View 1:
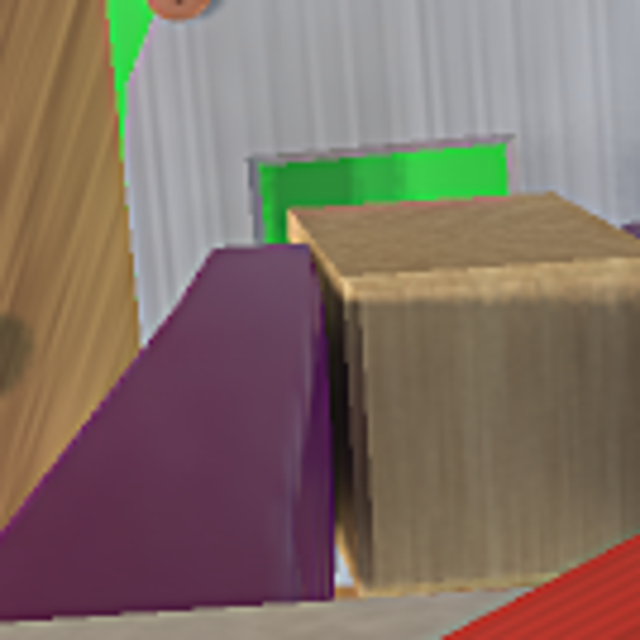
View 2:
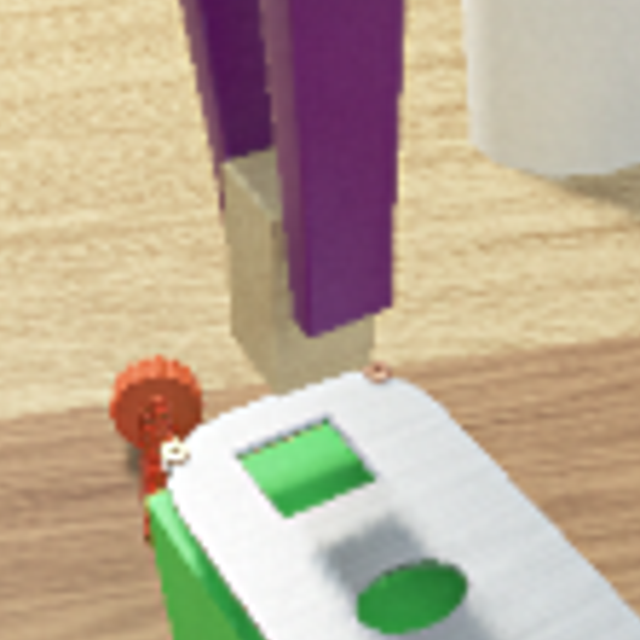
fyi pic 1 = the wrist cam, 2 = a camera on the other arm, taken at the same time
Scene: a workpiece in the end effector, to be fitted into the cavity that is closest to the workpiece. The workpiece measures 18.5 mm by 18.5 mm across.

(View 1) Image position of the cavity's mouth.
(393, 279)
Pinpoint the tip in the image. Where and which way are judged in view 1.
(426, 330)
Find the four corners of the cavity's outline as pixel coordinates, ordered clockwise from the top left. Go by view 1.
(259, 167), (507, 145), (524, 387), (281, 411)
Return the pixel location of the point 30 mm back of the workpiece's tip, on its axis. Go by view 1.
(494, 405)
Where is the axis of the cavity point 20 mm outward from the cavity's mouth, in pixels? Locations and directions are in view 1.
(419, 322)
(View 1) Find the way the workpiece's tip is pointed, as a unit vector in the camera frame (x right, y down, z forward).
[-0.13, -0.18, 0.97]
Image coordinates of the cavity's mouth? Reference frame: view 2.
(305, 464)
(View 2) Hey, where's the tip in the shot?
(301, 353)
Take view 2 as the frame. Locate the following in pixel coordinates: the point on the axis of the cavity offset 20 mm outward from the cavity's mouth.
(300, 382)
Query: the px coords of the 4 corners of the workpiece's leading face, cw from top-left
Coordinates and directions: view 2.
(237, 340), (321, 312), (366, 367), (279, 397)
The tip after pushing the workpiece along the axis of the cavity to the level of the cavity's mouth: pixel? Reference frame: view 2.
(308, 462)
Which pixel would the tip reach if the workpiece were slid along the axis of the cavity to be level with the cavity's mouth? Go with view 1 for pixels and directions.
(391, 271)
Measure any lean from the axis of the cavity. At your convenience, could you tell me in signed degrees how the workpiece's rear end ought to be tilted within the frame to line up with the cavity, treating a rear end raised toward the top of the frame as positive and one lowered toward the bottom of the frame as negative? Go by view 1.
-1.6°
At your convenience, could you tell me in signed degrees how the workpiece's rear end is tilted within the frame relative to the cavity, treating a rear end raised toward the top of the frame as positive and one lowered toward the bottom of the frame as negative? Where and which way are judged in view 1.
+1.6°
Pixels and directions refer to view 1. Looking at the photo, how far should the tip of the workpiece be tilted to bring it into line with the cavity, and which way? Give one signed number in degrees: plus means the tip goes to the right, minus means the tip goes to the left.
1.6°
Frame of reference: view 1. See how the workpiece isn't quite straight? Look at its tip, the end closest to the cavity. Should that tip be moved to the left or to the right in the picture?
Right
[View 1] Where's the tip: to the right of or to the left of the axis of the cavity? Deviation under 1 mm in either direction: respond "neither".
neither
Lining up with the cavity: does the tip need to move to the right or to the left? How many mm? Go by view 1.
right, 0.2 mm
